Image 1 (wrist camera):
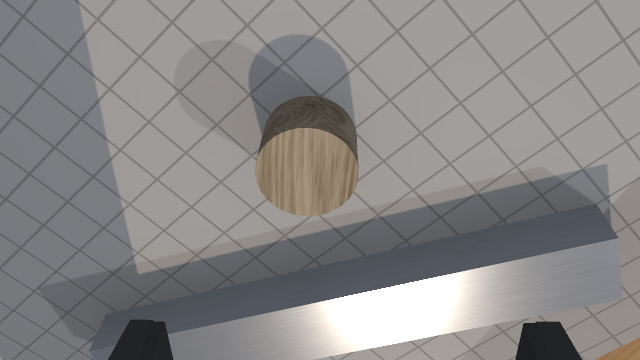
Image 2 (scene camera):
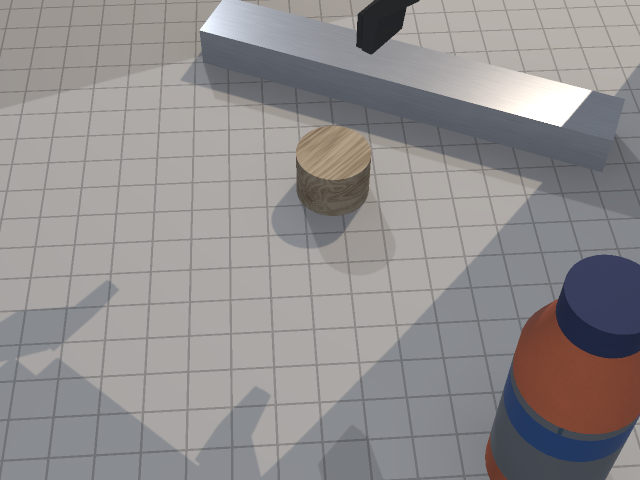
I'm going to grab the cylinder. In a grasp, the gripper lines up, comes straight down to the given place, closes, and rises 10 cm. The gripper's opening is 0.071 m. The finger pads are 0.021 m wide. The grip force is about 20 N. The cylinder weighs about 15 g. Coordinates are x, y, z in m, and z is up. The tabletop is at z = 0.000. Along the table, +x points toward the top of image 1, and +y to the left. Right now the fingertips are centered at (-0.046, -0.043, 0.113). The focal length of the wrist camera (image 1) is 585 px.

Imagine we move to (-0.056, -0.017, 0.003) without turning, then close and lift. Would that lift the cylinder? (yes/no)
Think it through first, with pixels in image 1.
Open fingertips: (177, 145) and (365, 143)
Their height above the table: 0.003 m
Way in: clear.
The fingers overlap it by 0.022 m from their tips.
Width at the pads: 0.034 m
Once gripped, the pads press on it head-on.
Weight: about 15 g
Center of mass: (308, 155), 0.000 m horizontally from the middle of where it's gripped
The pads can hold that.
Answer: yes

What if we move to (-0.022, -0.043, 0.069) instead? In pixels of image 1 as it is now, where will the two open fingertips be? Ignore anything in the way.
(202, 154) and (486, 152)

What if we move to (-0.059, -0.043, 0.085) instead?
(205, 306) and (478, 307)

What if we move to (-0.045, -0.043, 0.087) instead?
(198, 269) and (488, 270)
